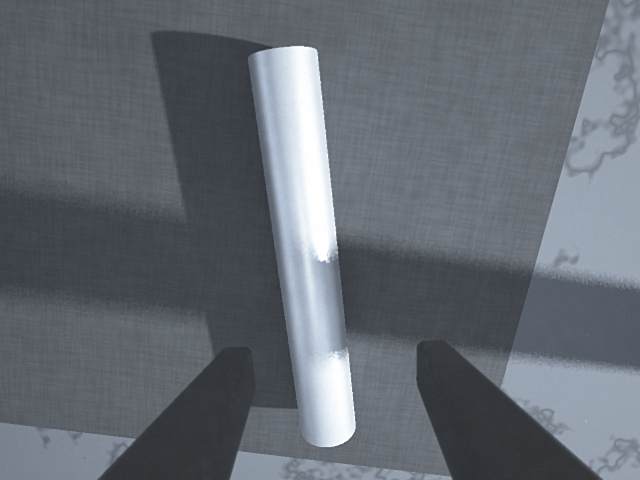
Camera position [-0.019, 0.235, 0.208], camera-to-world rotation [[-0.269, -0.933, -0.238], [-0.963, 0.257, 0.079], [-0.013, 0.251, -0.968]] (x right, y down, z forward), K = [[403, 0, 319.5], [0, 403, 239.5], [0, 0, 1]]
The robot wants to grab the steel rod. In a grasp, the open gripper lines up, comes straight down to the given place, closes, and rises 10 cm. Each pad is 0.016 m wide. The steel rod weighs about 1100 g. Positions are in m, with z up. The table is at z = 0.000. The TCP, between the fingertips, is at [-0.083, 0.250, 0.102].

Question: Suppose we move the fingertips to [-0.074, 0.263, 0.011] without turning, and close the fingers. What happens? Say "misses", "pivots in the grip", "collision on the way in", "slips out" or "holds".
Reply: holds
